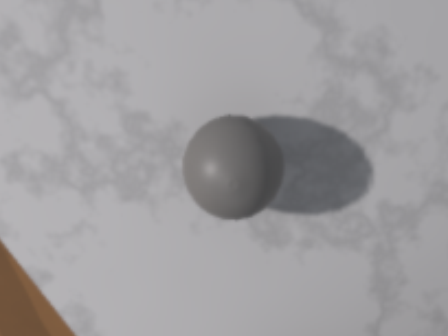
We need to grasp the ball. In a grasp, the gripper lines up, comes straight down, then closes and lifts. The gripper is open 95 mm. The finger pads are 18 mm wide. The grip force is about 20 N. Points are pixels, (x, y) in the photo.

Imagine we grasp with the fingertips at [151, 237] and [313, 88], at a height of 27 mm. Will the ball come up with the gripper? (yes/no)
yes
